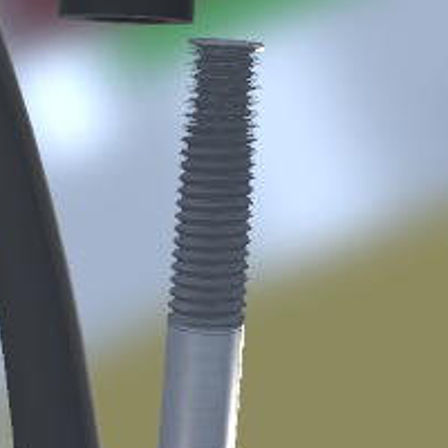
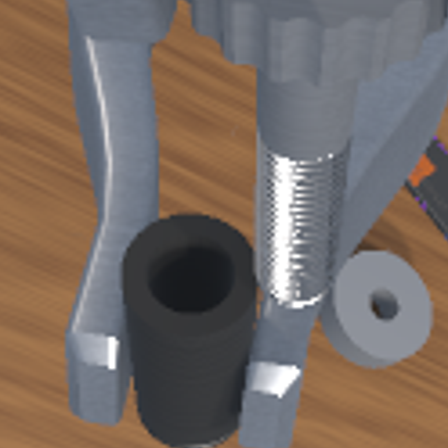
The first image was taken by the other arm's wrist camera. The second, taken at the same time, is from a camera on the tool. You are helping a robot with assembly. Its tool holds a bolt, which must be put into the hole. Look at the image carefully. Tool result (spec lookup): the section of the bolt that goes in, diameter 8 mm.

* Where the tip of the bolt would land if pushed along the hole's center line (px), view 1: [227, 23]
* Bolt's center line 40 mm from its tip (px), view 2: [311, 36]
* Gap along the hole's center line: 2 mm
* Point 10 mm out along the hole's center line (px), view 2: [189, 227]

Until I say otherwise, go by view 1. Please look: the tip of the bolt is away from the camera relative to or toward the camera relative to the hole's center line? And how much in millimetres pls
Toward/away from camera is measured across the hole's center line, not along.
Toward, 1 mm

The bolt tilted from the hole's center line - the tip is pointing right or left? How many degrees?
Right, 2°
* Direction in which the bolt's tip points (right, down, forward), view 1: [0.07, -1.00, -0.01]
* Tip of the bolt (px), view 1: [226, 40]
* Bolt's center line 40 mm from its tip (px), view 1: [197, 436]

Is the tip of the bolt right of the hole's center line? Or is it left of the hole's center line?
Right

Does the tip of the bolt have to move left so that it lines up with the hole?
Yes
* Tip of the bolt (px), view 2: [294, 273]
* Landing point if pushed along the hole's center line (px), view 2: [293, 280]

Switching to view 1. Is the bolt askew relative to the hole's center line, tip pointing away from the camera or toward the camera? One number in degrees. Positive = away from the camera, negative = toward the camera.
0
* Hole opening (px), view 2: [190, 273]
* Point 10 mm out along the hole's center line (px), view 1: [122, 118]
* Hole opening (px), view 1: [126, 19]
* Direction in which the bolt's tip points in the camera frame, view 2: [-0.11, 0.39, 0.91]

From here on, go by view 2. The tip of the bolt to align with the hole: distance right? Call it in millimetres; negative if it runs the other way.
-10

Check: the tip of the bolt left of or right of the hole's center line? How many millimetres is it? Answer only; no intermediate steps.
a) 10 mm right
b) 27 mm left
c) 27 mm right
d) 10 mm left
a
